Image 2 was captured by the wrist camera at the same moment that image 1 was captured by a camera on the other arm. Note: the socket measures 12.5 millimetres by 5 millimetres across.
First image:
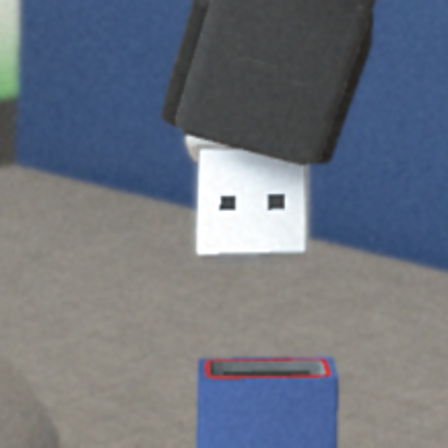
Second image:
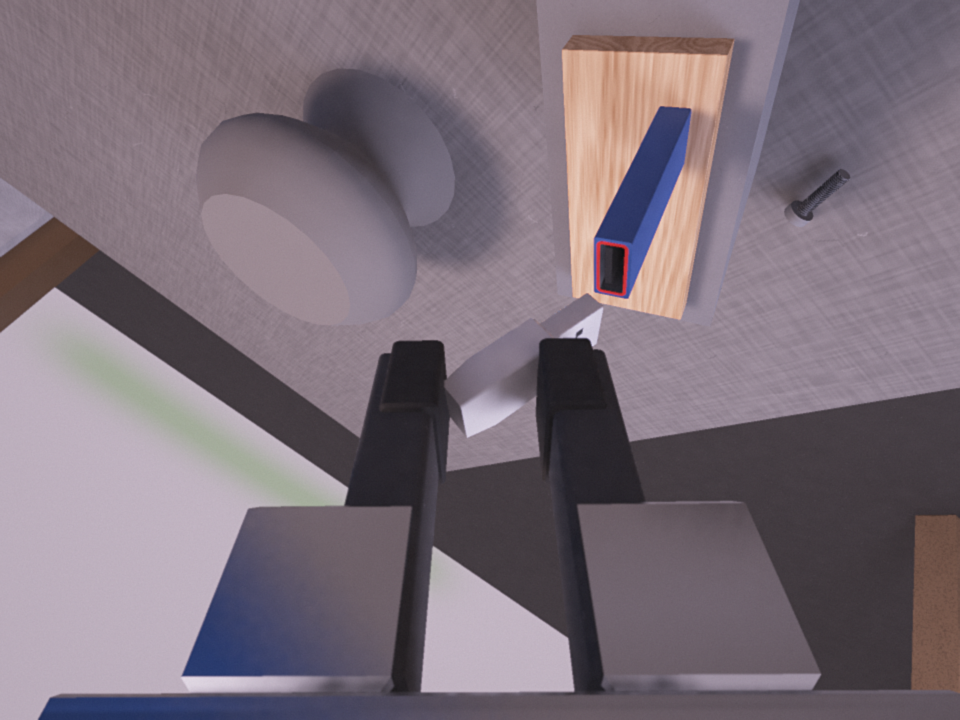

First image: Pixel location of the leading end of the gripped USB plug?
(253,259)
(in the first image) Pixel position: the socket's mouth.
(267,368)
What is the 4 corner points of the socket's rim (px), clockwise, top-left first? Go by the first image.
(209,361), (321,360), (325,375), (211,376)
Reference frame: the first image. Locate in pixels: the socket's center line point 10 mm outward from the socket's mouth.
(269,278)
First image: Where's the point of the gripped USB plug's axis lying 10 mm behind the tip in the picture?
(253,170)
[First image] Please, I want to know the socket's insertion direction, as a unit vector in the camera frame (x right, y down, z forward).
[-0.02, 1.00, 0.03]
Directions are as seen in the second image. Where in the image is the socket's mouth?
(611,269)
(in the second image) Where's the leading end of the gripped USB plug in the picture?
(592,318)
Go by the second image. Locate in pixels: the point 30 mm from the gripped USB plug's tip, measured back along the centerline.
(466,403)
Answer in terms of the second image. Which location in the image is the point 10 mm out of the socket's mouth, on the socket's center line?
(596,304)
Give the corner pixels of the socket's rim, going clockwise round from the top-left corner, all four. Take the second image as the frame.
(599,243), (625,247), (622,293), (599,289)
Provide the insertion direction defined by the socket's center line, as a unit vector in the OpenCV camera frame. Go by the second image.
[0.42, -0.75, 0.51]
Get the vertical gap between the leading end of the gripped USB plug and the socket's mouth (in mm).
12 mm
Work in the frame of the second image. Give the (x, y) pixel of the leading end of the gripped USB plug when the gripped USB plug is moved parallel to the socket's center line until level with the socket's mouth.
(611,276)
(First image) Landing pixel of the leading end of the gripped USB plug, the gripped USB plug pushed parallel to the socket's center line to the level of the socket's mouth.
(251,368)
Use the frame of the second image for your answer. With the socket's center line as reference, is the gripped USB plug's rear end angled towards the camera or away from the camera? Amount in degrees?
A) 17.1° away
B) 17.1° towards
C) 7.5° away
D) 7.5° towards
C
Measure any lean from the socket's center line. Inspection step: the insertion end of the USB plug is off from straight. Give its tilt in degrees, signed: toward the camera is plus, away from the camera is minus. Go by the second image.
7.5°
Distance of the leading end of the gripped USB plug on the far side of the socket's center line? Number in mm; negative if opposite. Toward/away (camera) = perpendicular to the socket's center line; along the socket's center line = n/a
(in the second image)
2
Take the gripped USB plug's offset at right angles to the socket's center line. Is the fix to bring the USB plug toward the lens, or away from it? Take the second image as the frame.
Toward the lens, 2 mm.
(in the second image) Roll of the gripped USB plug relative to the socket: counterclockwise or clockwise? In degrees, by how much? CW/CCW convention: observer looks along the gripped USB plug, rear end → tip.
clockwise, 7.9°
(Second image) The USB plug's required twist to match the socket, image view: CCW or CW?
CCW
